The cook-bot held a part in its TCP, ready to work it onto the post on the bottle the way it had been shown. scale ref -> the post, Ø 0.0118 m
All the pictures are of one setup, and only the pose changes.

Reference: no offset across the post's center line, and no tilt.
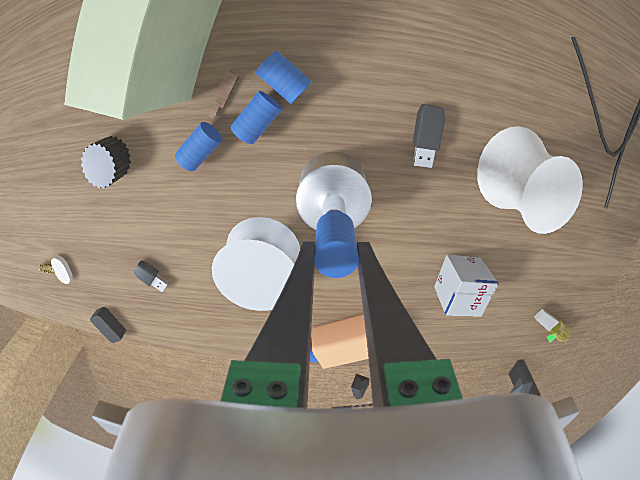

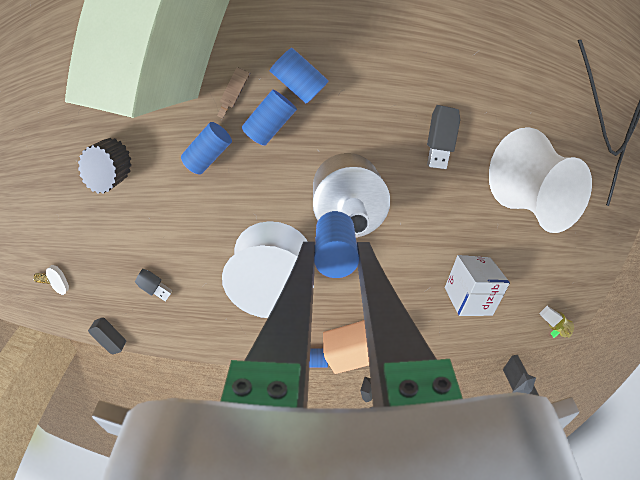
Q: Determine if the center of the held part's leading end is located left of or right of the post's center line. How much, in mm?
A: 10.7 mm left
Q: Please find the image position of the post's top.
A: (357, 223)

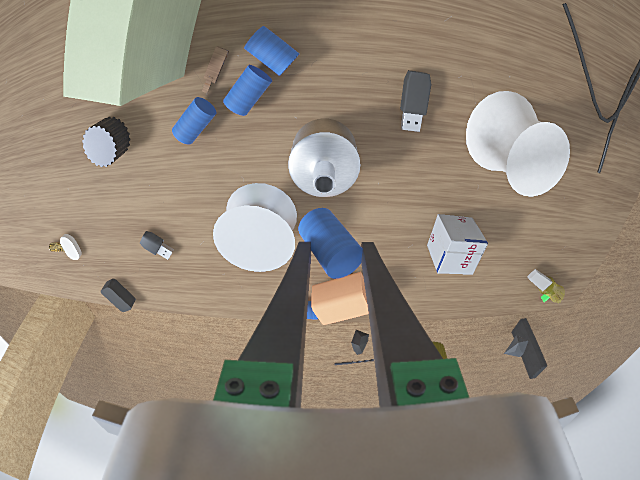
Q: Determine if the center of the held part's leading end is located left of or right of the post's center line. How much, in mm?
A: 3.5 mm left
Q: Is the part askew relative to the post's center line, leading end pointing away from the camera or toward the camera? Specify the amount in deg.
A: 5° toward
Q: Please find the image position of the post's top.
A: (324, 184)

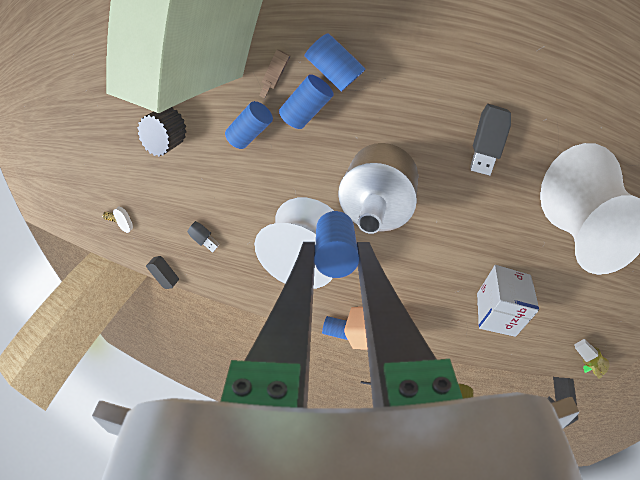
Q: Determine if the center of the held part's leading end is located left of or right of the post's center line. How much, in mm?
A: 14.3 mm left
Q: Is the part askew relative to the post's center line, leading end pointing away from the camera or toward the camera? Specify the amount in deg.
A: 13° away
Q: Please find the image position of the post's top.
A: (369, 223)

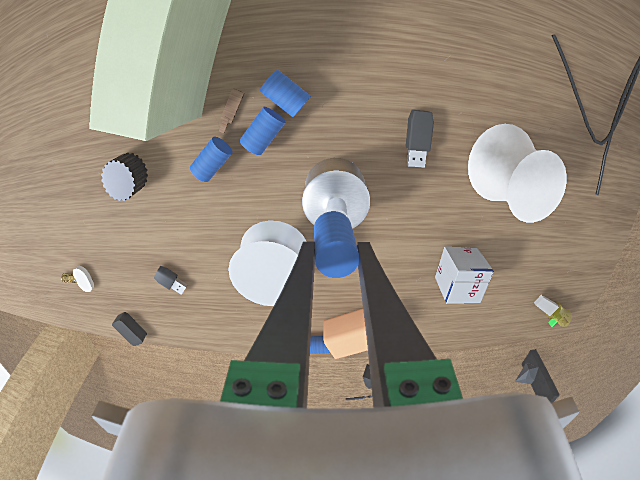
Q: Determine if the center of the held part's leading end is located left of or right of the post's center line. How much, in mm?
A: 2.6 mm left
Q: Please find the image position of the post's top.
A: (337, 219)

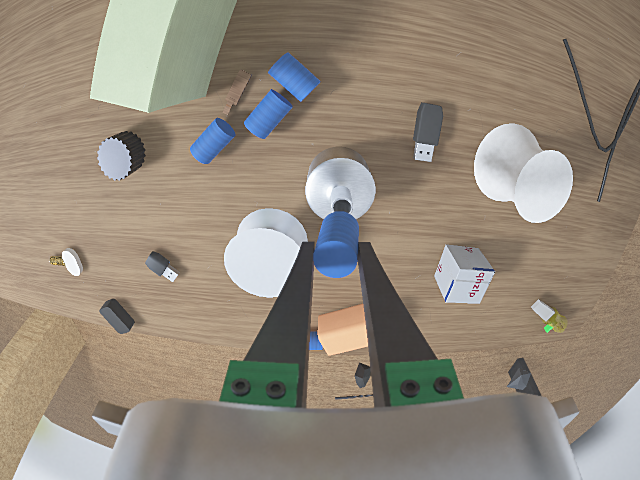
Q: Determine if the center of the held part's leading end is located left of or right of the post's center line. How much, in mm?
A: 1.9 mm left
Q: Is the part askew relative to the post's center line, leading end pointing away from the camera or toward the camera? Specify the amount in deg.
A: 1° away
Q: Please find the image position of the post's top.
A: (342, 207)
